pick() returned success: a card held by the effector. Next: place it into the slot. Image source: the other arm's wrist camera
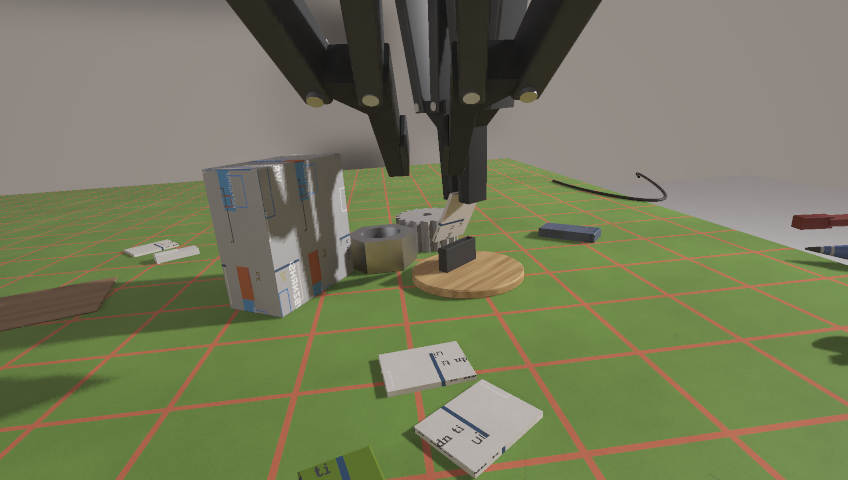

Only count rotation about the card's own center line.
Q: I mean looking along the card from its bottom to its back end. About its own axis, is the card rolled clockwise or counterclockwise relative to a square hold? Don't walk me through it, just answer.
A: Clockwise
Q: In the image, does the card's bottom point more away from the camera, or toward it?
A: Away
